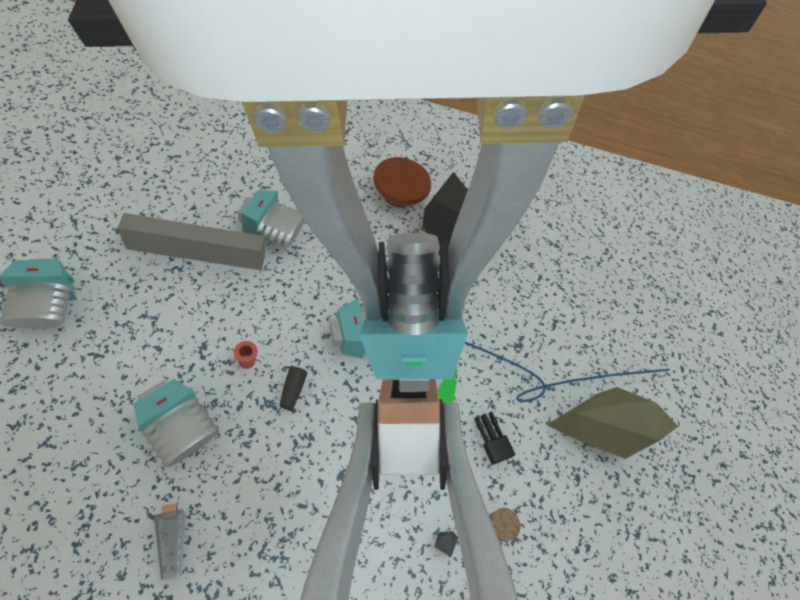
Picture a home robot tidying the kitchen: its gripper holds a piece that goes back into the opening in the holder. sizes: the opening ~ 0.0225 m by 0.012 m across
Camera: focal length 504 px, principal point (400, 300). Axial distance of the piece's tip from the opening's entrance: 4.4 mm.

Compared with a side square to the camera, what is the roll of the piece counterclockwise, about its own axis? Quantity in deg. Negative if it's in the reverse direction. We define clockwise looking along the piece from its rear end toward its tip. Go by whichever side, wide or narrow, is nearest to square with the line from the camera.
0
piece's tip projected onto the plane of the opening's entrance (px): (414, 392)
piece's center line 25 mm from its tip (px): (413, 320)
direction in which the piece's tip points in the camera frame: [0.01, 0.98, 0.22]
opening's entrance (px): (408, 388)

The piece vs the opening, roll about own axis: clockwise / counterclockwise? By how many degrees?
0°
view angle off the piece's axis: 68°

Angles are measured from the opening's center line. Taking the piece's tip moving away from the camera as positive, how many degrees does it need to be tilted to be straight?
-5°

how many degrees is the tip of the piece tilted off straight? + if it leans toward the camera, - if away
-5°
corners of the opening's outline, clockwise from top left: (395, 380), (423, 380), (424, 397), (392, 397)

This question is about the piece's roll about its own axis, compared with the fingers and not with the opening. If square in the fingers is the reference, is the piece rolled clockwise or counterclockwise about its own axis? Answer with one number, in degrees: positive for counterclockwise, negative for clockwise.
0

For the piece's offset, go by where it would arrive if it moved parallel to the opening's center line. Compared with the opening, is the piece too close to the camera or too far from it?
Too close

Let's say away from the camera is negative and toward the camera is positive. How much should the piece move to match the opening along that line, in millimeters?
-5 mm
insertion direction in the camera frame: [0.01, 0.99, 0.14]
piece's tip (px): (414, 381)
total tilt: 5°
